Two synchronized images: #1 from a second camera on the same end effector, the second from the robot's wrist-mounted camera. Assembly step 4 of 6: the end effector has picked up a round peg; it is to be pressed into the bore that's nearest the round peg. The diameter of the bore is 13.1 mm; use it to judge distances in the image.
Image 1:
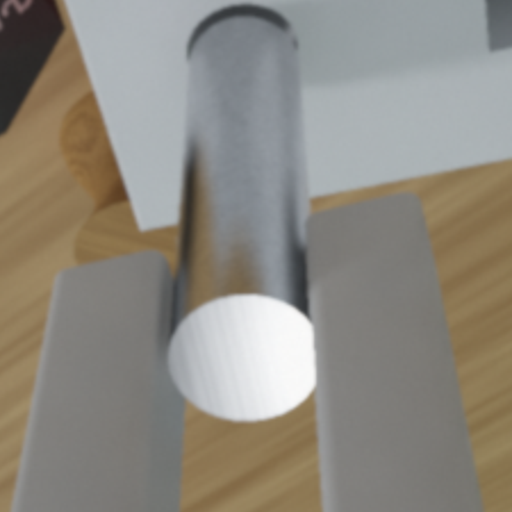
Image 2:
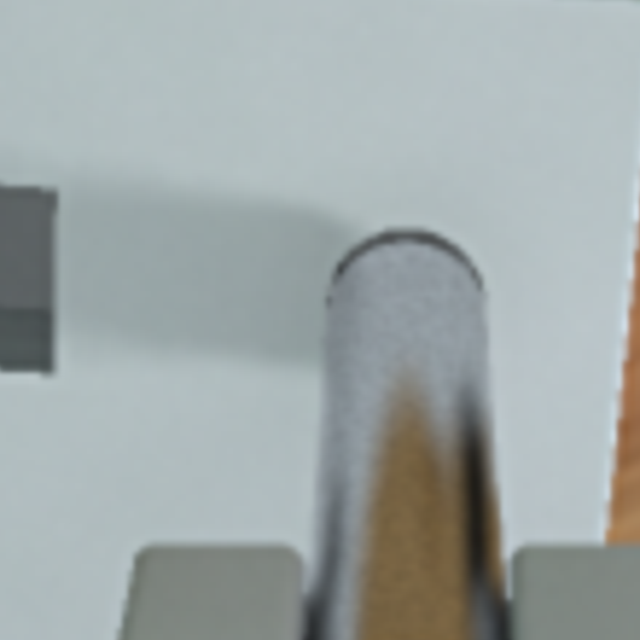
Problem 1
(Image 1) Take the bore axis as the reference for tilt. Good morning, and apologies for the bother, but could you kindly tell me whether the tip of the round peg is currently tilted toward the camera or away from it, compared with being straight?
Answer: Away
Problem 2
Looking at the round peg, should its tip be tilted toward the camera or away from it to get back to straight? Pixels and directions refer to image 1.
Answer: toward
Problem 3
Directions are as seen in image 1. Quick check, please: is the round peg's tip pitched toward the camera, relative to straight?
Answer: No
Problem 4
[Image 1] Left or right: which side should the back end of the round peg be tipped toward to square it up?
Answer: Right
